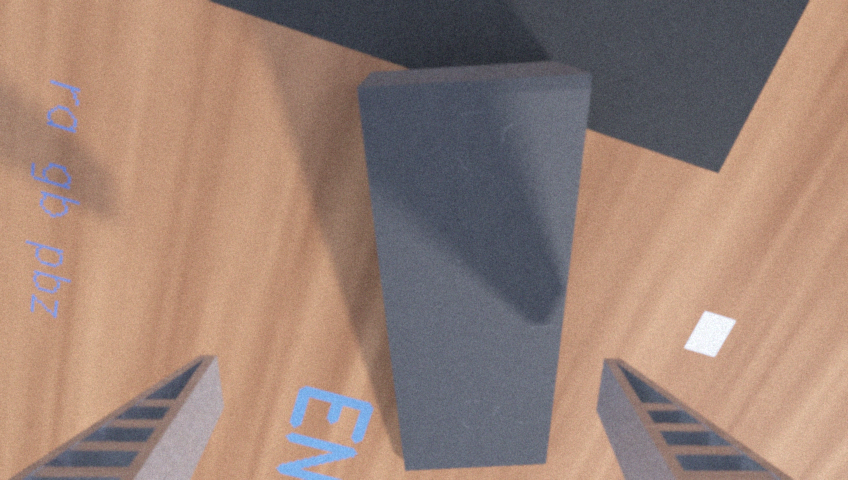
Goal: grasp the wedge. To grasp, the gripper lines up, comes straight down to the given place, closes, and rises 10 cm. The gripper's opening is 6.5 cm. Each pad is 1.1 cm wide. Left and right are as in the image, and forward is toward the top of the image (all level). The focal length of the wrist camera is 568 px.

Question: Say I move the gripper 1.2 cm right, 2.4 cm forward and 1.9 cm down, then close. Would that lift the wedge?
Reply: Yes
